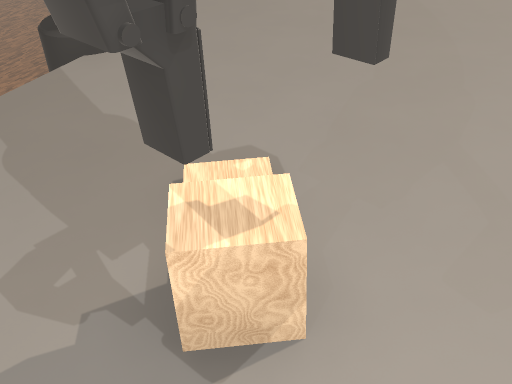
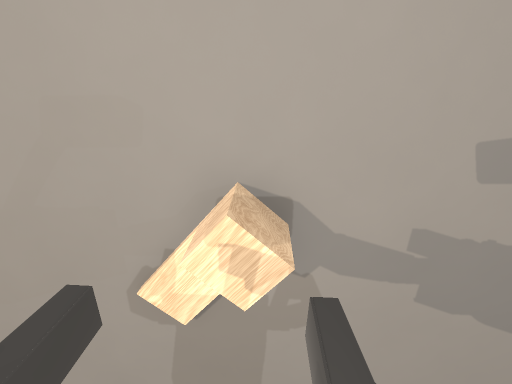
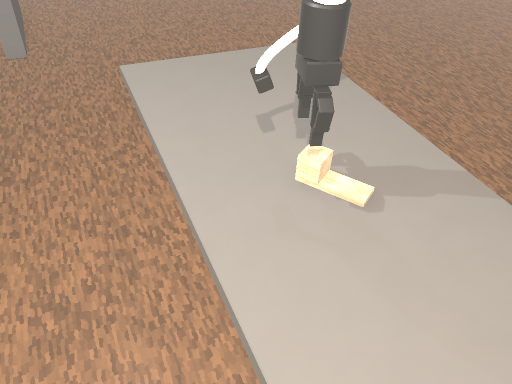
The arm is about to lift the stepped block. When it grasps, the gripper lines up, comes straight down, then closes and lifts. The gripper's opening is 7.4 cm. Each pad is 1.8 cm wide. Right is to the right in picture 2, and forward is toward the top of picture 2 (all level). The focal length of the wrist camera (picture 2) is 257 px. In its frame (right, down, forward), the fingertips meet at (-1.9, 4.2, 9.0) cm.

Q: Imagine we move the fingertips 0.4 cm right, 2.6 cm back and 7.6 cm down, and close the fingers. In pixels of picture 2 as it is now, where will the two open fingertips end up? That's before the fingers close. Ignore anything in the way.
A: (182, 247) and (294, 252)

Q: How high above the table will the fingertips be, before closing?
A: 2.6 cm

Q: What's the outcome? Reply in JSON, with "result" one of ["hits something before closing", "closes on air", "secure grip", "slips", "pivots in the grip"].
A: {"result": "secure grip"}

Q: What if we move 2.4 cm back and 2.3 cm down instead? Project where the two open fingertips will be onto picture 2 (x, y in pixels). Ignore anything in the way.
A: (138, 307) and (296, 315)

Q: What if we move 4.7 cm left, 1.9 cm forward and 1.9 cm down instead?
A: (2, 229) and (183, 237)

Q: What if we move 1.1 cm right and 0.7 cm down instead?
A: (136, 292) and (333, 302)

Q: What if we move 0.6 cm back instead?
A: (102, 317) and (307, 328)

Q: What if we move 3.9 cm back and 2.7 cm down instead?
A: (147, 323) and (293, 331)

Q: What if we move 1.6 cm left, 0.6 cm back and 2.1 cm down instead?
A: (96, 278) and (263, 286)
